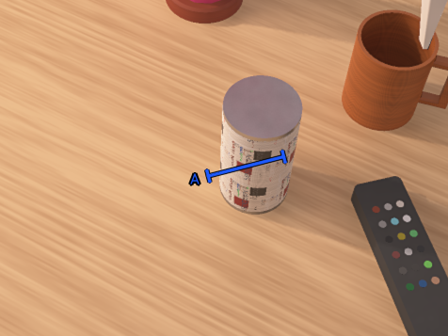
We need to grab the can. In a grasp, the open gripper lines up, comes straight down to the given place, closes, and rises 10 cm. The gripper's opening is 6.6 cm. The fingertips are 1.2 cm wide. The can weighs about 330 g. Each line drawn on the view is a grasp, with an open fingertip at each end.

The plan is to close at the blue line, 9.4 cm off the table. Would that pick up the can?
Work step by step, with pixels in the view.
Open fingertips: [208, 175] and [283, 156]
Way in: a finger hits the can at [286, 133].
Answer: No.
